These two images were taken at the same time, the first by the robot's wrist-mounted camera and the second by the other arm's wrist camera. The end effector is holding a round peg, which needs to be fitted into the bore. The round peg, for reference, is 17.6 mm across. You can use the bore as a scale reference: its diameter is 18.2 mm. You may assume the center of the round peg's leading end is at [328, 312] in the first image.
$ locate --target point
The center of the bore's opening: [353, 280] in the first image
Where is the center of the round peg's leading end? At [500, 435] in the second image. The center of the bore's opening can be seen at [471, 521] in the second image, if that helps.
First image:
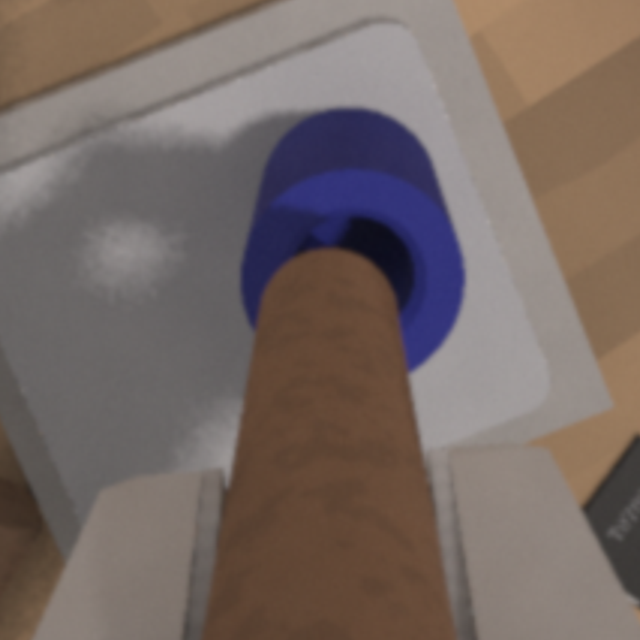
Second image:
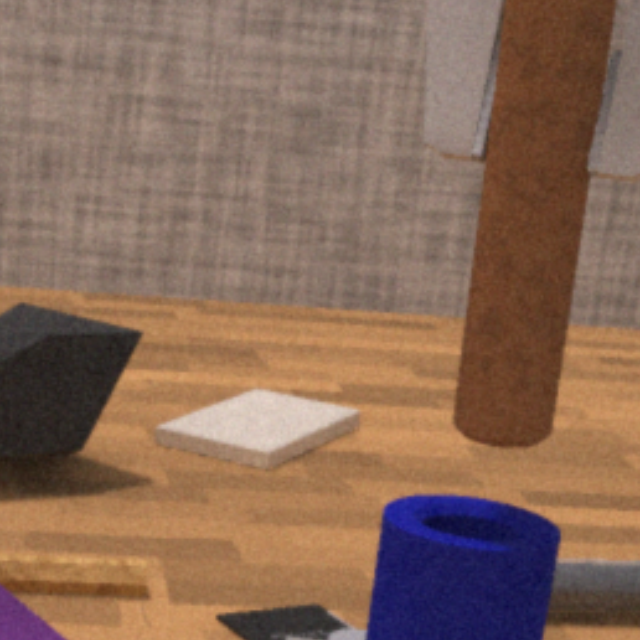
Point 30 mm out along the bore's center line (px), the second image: [496, 361]
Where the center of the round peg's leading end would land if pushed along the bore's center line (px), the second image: [485, 528]
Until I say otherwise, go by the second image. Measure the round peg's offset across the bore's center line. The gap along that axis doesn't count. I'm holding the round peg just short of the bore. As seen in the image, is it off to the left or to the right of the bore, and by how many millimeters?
To the right, 2.7 mm
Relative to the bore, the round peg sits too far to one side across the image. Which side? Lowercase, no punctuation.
right
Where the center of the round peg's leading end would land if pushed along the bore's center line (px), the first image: [329, 265]
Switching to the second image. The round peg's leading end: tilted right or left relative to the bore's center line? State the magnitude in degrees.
Right, 1°
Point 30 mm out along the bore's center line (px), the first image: [356, 372]
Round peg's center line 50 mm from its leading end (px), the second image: [540, 150]
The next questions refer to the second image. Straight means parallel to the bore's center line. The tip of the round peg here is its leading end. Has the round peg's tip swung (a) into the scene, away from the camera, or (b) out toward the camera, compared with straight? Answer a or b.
a
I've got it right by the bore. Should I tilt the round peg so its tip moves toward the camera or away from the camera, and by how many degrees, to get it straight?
Tip toward the camera, 3°
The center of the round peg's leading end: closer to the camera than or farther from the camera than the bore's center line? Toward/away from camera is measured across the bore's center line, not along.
Closer
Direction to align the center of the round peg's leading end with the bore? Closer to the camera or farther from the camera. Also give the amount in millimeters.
Farther, 3.1 mm
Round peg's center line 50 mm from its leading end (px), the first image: [328, 512]
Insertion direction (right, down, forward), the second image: [-0.08, 0.93, 0.35]
